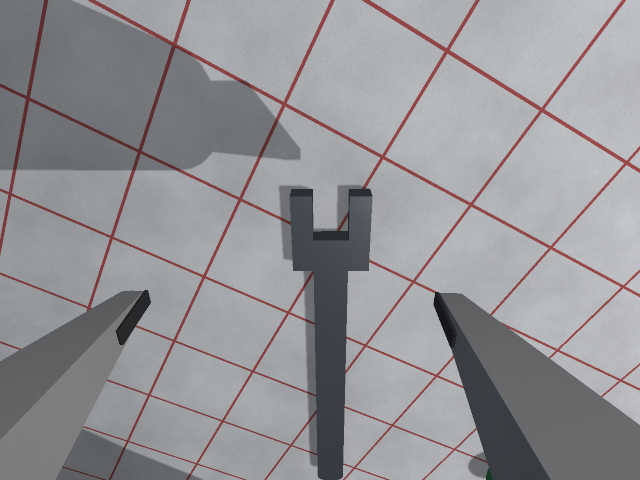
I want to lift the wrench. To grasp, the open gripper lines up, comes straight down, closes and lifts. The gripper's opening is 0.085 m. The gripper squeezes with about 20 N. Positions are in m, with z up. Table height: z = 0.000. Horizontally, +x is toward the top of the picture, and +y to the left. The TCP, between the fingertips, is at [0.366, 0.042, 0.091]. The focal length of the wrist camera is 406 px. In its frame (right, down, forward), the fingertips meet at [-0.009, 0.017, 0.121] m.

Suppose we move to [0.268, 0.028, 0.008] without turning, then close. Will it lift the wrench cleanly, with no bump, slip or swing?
Yes

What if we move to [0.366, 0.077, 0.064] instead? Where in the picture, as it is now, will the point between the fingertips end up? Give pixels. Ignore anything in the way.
[201, 252]

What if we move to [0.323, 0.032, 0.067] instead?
[325, 351]
